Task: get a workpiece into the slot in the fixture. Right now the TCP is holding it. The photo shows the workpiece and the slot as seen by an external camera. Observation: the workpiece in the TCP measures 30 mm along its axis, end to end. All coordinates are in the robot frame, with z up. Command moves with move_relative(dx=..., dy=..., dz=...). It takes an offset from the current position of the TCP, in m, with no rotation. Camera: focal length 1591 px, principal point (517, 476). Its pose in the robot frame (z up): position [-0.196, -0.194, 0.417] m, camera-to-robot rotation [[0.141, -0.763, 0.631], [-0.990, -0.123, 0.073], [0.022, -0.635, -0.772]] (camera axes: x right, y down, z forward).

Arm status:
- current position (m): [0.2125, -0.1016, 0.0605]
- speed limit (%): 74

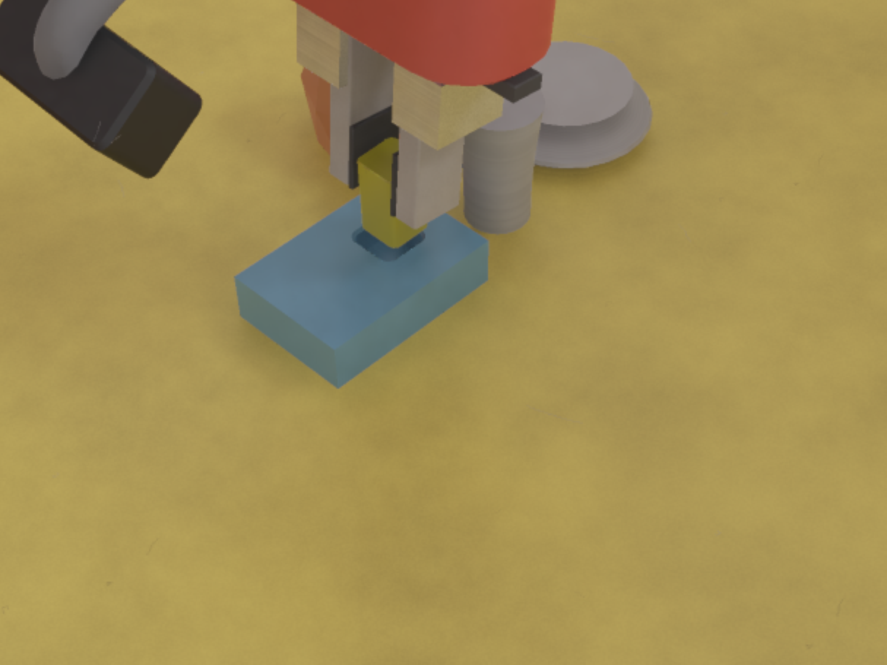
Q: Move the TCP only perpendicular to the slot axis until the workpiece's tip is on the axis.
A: move_relative(dx=0.0010, dy=0.0028, dz=0.0000)
